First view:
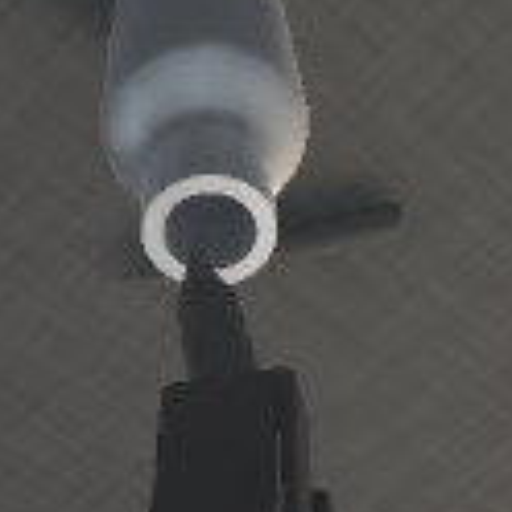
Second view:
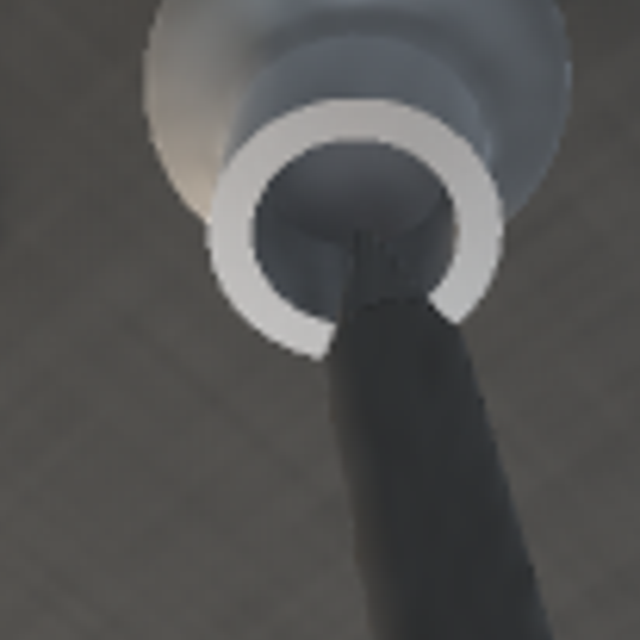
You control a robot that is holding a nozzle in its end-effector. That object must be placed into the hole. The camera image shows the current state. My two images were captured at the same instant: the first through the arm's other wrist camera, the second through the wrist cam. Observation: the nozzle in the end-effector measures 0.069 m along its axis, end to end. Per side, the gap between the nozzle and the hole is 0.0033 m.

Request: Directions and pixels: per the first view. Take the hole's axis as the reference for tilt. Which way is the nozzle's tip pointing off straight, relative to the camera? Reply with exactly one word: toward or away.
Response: away

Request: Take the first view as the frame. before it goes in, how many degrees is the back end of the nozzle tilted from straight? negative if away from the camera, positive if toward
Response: +7°

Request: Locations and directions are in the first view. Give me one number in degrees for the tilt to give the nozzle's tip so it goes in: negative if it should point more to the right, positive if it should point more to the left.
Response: -5°

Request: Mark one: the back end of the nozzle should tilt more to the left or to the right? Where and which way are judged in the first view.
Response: left

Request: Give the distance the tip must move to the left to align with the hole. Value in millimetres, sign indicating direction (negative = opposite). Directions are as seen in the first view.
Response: -2.4

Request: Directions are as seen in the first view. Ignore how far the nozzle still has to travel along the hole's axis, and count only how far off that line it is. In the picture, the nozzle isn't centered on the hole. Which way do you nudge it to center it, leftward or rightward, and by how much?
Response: Rightward, 2.4 mm
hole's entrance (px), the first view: (209, 232)
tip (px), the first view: (194, 254)
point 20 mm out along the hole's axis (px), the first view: (213, 309)
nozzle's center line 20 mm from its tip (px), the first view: (210, 321)
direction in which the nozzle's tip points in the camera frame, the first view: [-0.15, -0.30, 0.94]
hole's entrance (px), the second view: (355, 233)
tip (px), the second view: (365, 239)
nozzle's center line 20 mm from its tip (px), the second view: (404, 401)
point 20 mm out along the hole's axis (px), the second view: (353, 356)
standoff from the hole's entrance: 6.8 mm
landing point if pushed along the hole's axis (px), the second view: (365, 203)
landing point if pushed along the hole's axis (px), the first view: (193, 230)
